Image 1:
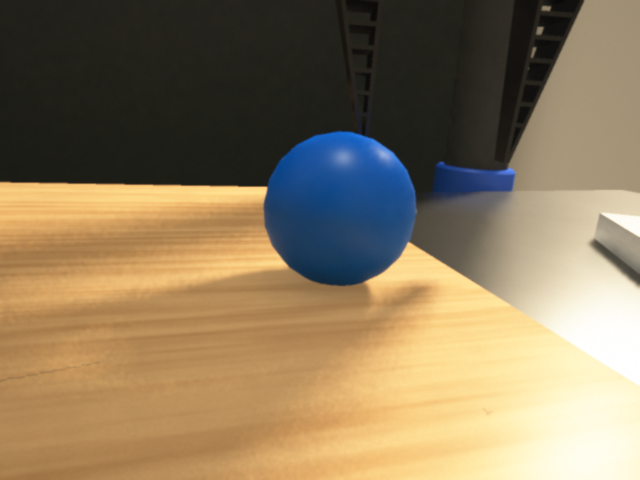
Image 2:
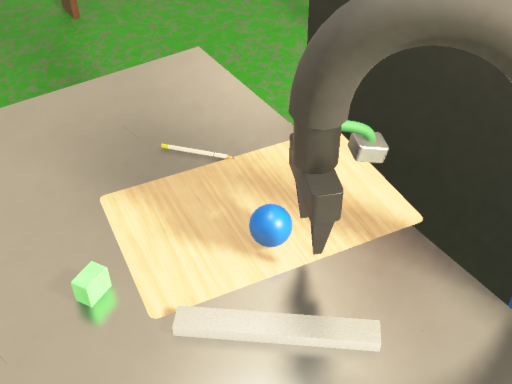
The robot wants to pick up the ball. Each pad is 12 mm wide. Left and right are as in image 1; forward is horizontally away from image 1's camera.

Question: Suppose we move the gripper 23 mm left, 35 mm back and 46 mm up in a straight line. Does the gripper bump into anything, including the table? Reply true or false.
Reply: false
